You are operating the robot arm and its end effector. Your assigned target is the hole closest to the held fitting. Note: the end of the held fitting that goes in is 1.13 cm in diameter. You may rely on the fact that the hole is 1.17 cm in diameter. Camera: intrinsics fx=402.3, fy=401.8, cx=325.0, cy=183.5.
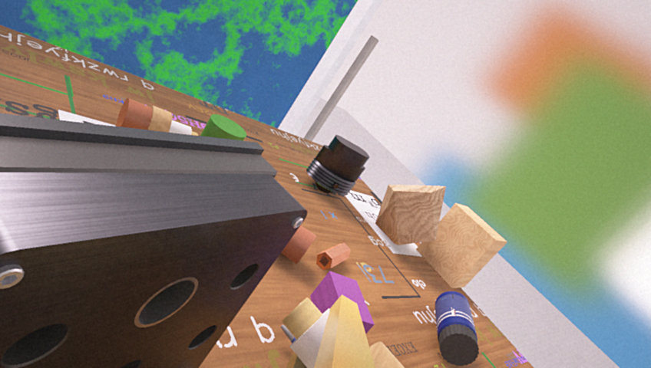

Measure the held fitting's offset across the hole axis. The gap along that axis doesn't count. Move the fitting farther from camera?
Yes

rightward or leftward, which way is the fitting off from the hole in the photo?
rightward

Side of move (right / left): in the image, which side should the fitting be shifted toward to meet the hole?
Left

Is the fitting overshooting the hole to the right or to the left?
right

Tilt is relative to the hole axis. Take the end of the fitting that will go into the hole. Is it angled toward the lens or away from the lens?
Toward the lens

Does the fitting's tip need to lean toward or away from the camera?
It needs to lean away from the camera.
